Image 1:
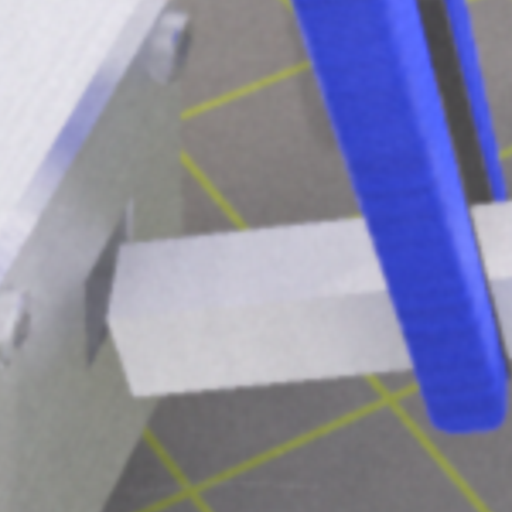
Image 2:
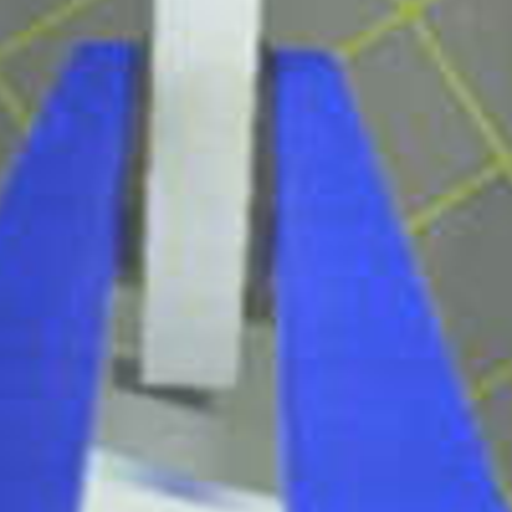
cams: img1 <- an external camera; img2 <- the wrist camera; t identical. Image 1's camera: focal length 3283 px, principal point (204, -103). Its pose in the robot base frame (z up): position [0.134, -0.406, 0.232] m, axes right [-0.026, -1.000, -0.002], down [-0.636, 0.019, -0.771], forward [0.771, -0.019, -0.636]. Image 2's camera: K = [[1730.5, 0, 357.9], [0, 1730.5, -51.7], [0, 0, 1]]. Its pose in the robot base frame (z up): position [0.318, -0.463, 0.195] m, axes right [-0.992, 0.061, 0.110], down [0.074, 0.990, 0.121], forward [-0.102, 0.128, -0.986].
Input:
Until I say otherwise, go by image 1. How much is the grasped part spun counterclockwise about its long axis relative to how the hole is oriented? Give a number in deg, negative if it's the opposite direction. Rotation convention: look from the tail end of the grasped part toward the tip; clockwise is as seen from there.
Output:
-1
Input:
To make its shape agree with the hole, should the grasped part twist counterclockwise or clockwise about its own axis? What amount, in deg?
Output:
1 deg counterclockwise
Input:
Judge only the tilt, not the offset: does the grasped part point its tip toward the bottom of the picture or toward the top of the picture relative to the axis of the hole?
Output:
down
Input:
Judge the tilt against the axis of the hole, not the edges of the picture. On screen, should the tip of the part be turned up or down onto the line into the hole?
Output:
up
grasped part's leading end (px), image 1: (127, 320)
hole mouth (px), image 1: (110, 283)
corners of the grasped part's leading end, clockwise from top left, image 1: (120, 244), (145, 321), (133, 396), (107, 319)
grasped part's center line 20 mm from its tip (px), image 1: (365, 295)
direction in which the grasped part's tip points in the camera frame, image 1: [-0.97, 0.13, 0.22]
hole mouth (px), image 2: (162, 380)
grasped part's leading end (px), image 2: (191, 358)
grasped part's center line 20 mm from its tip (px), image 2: (200, 172)
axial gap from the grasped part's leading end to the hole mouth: 2.3 mm
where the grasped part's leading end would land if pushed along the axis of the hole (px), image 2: (183, 380)
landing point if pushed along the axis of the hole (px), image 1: (101, 313)
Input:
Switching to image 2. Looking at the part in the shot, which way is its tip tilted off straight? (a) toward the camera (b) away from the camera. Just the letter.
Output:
b
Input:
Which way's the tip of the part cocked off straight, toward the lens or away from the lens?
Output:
Away
